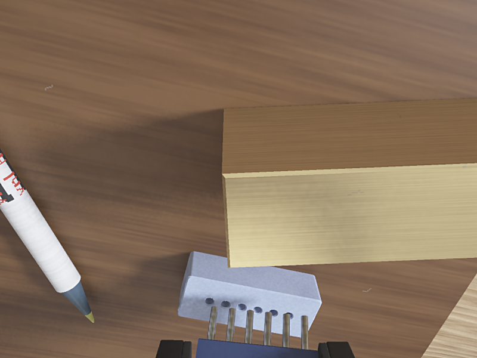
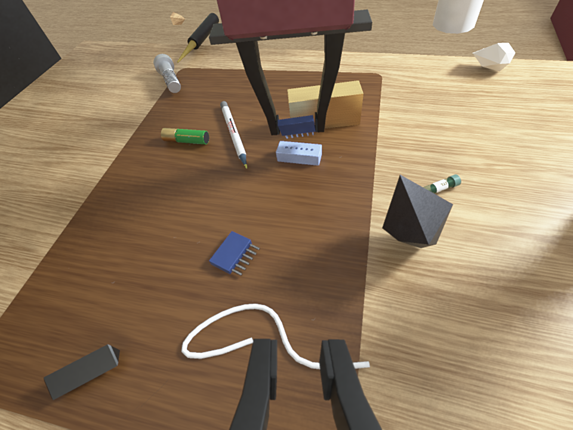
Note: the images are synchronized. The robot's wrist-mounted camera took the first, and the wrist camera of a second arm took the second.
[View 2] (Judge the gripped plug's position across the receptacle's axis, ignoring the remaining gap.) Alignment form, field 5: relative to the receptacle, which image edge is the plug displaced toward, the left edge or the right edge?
Right edge
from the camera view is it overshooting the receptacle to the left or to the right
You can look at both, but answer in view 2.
to the right
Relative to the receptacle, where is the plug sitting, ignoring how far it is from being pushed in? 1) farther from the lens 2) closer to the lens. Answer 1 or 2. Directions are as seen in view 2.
1
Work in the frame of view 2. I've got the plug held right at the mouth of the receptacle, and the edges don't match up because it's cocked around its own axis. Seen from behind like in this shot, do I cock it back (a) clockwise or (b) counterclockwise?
a
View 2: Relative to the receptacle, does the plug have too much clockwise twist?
No.
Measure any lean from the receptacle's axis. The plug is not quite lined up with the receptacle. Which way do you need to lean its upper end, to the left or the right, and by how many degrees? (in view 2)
To the right, 6°
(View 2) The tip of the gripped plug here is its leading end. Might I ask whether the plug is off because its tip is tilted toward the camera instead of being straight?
No
